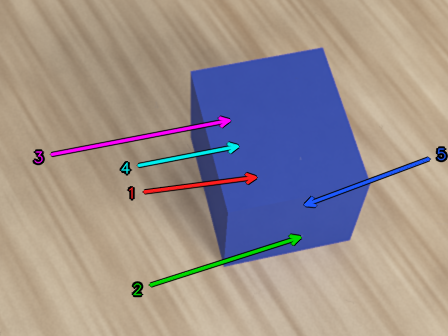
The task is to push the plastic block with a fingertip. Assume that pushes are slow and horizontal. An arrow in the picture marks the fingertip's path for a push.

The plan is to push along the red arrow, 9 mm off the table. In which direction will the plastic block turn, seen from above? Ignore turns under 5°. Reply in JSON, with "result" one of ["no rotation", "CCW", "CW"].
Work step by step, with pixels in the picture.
The push goes from (144, 191) to (255, 177).
In the picture, it goes mostly right.
The center of mass is at (272, 158). Projected to the push's height, it's at (270, 175).
The push's line passes through the center of mass.
Pushing right, through the center of mass, slides it with almost no turn.
Answer: {"result": "no rotation"}
